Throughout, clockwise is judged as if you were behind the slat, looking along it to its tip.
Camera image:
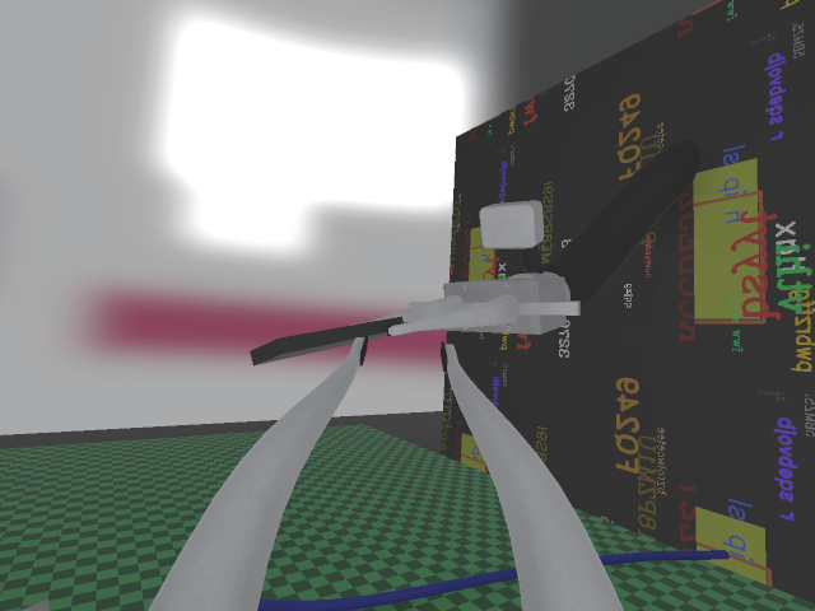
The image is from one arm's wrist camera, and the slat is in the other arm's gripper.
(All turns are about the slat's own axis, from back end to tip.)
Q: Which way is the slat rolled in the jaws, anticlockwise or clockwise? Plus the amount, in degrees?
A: Clockwise, 17°
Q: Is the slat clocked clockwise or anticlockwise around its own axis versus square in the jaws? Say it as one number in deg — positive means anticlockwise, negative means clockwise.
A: -17
